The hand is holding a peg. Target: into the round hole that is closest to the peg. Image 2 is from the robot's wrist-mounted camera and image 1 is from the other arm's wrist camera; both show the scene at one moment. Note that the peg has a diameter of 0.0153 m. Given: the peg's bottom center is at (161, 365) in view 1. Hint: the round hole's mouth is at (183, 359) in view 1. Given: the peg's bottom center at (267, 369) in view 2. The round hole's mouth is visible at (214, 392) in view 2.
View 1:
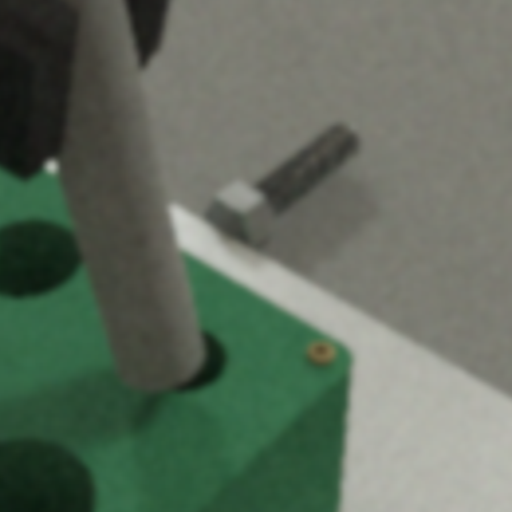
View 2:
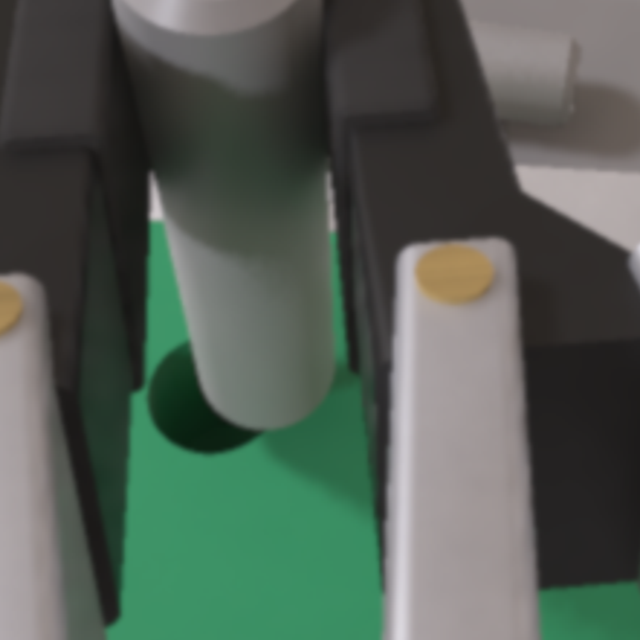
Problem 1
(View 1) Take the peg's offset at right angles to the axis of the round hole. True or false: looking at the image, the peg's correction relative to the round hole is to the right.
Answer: True
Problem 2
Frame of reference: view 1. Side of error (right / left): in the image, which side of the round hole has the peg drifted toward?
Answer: Left
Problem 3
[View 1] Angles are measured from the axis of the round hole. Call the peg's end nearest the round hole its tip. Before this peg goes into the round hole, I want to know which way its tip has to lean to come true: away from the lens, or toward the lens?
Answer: Away from the lens
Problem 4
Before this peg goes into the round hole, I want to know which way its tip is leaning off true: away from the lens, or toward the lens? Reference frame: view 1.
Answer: Toward the lens
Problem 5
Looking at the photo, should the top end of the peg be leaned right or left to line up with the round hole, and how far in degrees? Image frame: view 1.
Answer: Right, 7°
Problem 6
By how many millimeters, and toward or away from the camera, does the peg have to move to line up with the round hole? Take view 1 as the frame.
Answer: 5.2 mm away from the camera.
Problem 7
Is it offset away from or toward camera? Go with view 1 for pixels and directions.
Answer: Toward
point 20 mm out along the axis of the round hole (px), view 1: (177, 277)
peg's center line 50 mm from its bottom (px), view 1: (96, 120)
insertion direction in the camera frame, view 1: [0.04, 0.64, 0.77]
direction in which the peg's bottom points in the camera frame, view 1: [0.17, 0.67, 0.72]
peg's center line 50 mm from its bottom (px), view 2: (240, 163)
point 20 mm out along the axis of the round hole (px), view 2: (196, 302)
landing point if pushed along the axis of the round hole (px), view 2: (270, 388)
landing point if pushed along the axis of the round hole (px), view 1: (163, 383)
